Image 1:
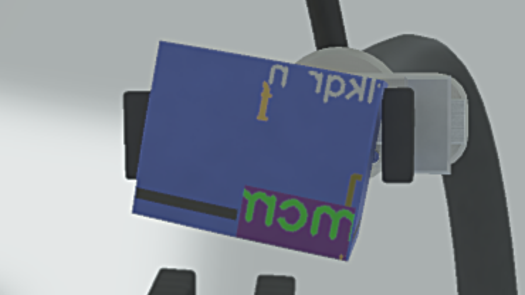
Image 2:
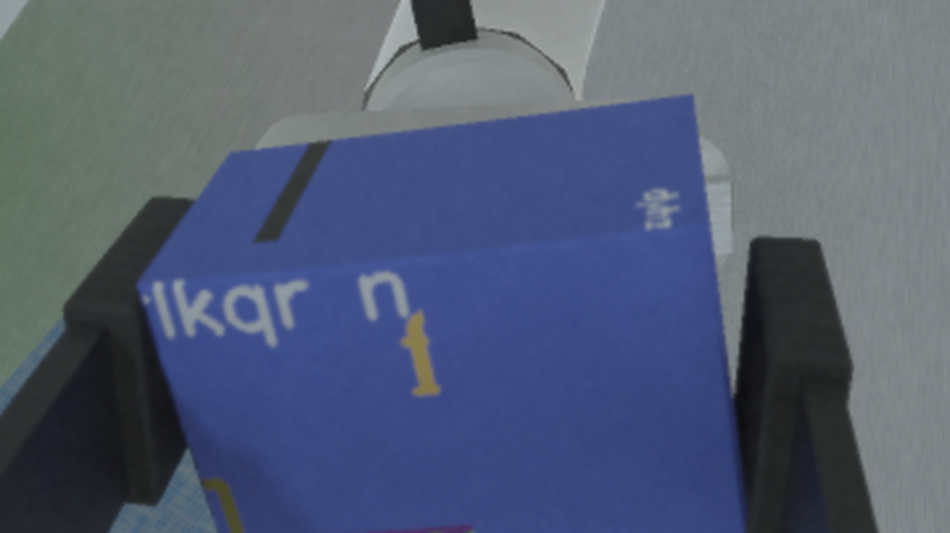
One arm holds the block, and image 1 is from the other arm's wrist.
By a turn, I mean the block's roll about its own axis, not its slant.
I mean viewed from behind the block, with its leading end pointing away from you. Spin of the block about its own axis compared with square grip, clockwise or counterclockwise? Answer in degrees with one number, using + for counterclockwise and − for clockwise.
11
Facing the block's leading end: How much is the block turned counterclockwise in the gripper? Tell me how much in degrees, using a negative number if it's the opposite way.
-11
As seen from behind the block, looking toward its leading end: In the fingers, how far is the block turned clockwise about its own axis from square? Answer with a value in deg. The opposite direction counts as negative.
-11
